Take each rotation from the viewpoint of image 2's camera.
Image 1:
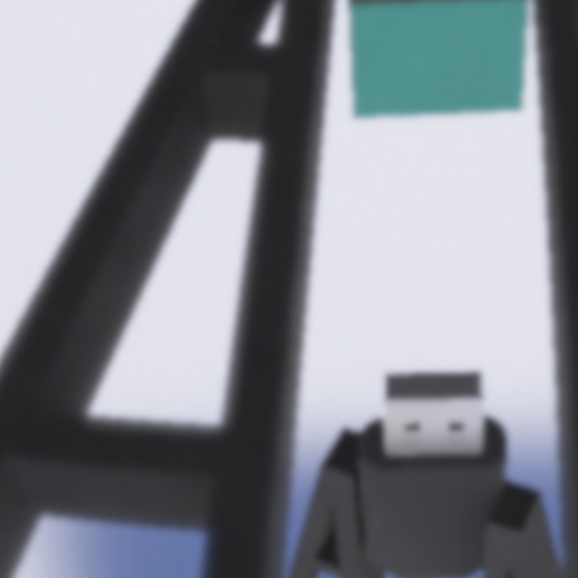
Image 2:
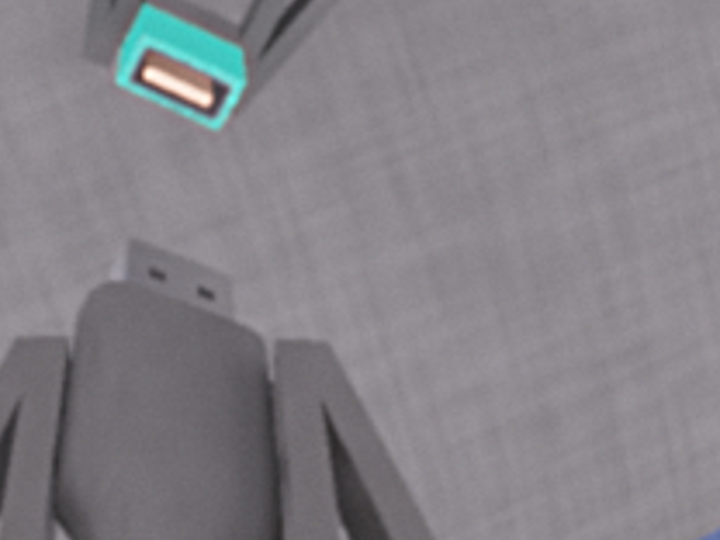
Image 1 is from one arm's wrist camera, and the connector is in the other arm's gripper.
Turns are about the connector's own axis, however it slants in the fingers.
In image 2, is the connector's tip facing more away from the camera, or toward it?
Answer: away
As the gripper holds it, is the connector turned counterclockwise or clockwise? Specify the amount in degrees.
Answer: clockwise, 24°
